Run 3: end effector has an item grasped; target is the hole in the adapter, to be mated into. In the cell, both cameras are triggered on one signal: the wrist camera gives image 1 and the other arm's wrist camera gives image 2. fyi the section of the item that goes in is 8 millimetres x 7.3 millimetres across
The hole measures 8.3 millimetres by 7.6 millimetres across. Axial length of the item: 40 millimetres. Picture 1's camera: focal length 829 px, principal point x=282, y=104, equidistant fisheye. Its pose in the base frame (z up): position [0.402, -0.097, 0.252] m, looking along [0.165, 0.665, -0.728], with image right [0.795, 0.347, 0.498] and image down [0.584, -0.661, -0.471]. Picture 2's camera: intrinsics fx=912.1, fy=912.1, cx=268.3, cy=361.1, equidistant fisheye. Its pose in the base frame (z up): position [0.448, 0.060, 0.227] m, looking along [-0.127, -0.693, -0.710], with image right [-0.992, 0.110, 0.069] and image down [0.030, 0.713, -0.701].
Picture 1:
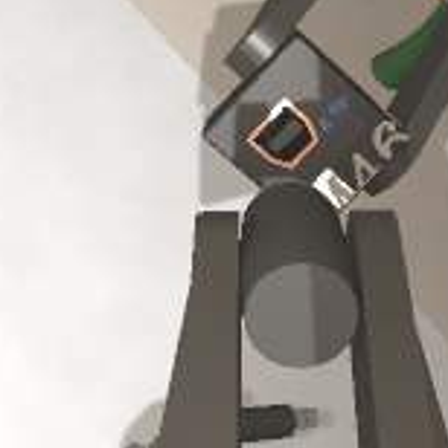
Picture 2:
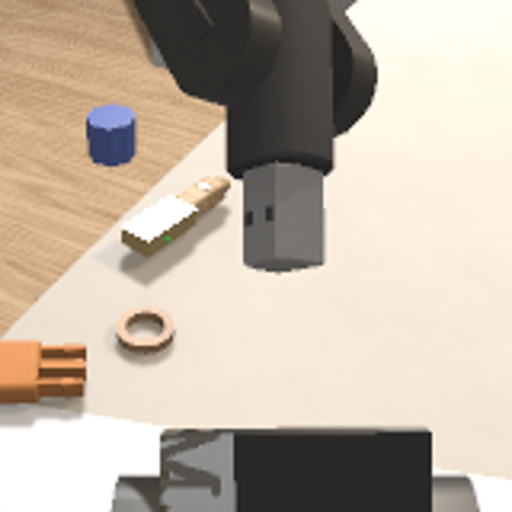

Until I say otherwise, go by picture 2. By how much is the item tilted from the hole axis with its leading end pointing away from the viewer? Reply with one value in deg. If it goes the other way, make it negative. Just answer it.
0
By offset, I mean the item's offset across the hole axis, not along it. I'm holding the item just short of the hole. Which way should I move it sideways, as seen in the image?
Right.
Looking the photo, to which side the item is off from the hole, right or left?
Left
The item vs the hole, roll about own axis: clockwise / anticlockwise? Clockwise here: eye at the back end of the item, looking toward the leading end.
Anticlockwise
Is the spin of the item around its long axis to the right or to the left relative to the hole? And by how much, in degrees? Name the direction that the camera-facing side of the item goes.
43° right
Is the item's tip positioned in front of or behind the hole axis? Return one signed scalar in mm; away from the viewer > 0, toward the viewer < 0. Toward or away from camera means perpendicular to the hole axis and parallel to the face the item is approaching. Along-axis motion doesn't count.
+4.2
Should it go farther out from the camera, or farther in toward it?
Farther in toward the camera, 4.2 mm.
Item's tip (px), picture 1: x=287, y=203
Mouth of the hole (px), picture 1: x=285, y=137
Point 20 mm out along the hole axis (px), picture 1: x=290, y=167
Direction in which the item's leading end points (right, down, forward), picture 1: [-0.03, -0.18, 0.98]
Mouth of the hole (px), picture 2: x=314, y=428
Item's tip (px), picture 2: x=280, y=266
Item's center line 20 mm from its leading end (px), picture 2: x=279, y=112
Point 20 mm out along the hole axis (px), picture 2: x=312, y=257
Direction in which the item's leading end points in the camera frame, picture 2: [0.01, 1.00, -0.07]
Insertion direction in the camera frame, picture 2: [0.01, 1.00, -0.07]
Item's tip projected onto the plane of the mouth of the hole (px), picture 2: x=282, y=428
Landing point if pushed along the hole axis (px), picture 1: x=283, y=169
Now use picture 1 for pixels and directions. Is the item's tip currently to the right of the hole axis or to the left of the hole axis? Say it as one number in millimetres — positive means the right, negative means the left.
-0.4
